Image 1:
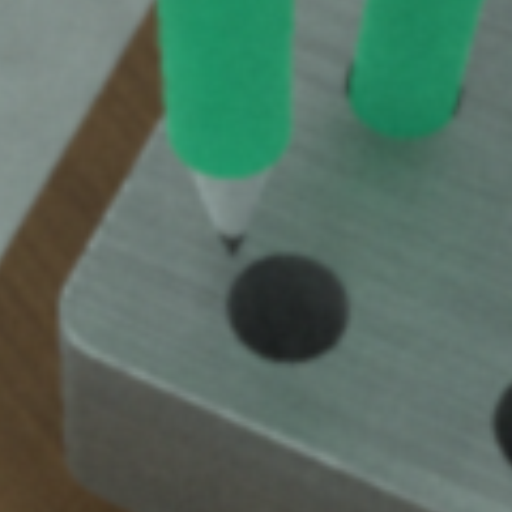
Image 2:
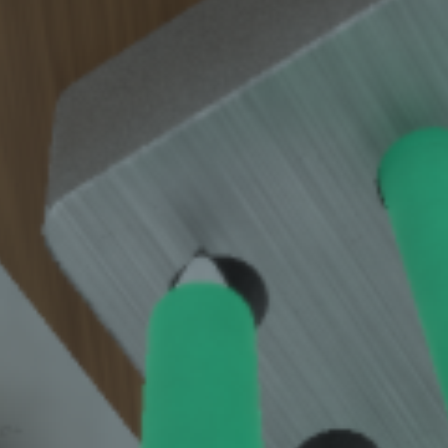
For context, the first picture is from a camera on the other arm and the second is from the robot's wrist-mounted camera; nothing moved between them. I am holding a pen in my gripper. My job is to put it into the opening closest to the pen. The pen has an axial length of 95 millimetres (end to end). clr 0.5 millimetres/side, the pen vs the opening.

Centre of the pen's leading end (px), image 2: (201, 252)
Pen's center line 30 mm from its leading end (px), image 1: (227, 61)

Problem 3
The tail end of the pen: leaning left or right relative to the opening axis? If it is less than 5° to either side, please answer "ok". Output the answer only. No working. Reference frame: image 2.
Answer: ok

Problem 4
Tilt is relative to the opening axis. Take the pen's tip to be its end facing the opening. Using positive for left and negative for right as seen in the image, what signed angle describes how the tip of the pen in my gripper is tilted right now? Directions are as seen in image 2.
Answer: -2°
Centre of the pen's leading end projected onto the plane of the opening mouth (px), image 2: (201, 245)

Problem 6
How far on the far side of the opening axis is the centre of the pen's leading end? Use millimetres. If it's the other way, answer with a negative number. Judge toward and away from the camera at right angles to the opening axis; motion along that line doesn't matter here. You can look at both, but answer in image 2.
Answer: -7

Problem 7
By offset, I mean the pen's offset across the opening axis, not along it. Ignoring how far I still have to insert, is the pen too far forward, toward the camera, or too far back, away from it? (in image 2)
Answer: It's too far forward.
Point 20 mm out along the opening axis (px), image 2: (225, 391)
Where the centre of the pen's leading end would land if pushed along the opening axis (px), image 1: (231, 259)
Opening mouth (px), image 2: (217, 301)
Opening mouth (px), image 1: (288, 307)
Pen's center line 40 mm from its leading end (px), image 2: (201, 422)
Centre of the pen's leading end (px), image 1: (232, 250)
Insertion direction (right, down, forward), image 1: [-0.04, 0.40, 0.91]
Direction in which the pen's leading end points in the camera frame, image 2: [0.00, -0.51, 0.86]
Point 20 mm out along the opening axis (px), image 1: (306, 201)

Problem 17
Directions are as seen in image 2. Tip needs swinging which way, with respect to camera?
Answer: Toward the camera.

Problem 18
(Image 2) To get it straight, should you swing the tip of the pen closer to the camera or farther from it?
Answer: closer
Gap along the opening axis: 2 mm

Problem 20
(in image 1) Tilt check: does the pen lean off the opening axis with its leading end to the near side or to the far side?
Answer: Near side
